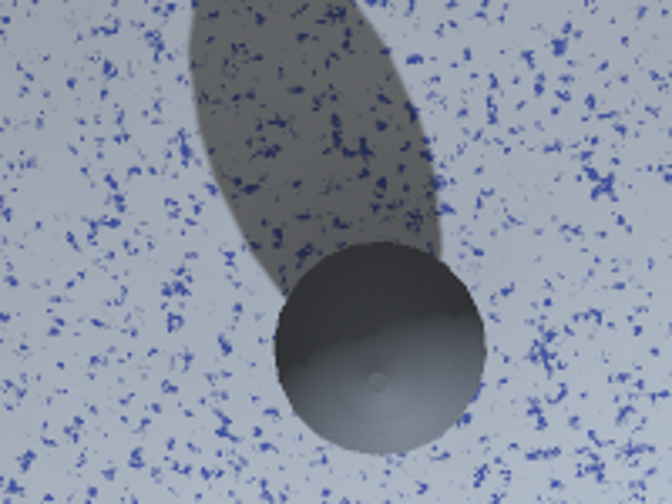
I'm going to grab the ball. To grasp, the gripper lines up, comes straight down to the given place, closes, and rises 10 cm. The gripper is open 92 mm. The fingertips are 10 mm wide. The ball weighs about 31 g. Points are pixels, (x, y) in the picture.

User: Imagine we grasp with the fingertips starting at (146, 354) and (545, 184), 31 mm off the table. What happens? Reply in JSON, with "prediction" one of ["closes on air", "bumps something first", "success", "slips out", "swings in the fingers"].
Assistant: {"prediction": "slips out"}
